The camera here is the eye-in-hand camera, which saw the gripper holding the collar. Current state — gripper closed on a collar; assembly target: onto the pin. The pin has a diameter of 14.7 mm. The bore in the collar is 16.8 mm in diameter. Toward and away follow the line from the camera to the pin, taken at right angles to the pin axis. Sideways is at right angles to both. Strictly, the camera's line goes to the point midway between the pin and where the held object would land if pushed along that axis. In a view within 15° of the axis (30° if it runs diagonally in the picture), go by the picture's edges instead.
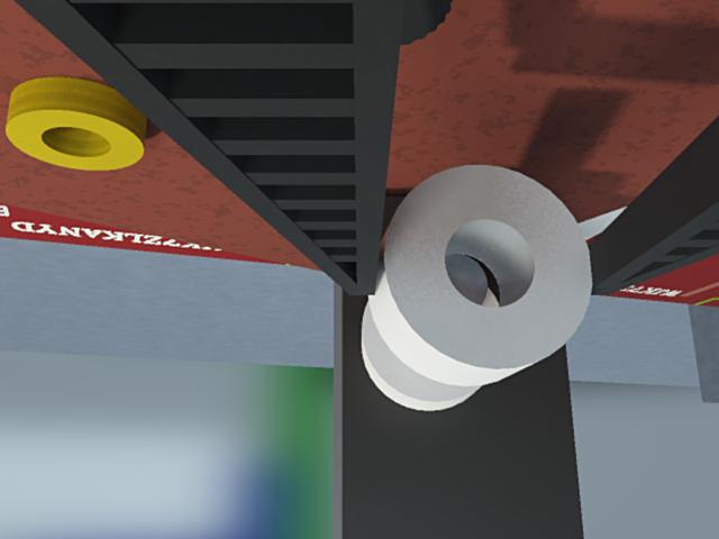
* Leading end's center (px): [460, 292]
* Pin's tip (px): [453, 285]
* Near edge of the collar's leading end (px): [423, 375]
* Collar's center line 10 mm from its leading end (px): [474, 278]
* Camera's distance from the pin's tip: 15.7 cm
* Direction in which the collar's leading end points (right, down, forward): [-0.14, 0.30, 0.94]
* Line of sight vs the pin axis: 18 deg
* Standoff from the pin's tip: 4.9 mm
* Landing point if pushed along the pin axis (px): [457, 298]
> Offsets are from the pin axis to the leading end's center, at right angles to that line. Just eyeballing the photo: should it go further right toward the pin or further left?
It should go further left.
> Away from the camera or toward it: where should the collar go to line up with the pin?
Away from it
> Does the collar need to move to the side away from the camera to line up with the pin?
Yes
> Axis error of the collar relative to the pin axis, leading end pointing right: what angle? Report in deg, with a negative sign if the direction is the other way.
-7
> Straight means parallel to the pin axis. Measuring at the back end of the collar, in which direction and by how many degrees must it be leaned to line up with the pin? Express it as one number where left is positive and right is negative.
+7°
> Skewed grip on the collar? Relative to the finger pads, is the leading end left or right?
Left
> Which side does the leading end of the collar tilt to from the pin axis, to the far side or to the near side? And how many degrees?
4 deg to the near side
